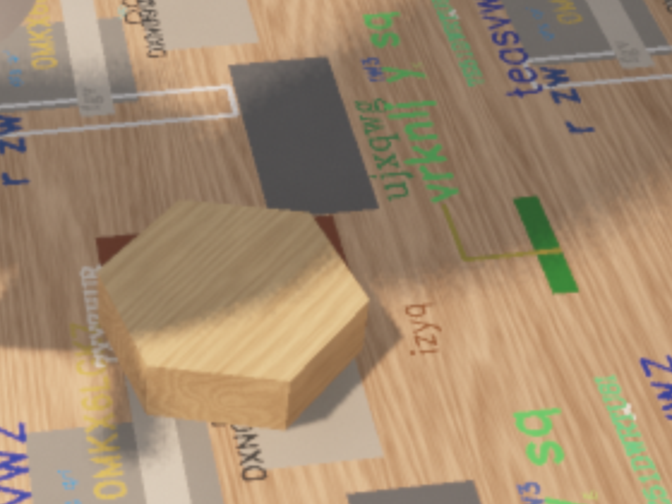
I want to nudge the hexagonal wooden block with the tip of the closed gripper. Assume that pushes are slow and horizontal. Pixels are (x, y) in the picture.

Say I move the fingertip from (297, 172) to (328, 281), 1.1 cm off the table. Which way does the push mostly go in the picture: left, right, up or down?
down

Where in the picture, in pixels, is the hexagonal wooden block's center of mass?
(230, 310)

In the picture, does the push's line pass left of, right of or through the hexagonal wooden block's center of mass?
Right of it

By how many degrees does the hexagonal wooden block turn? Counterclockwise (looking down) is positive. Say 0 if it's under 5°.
-24
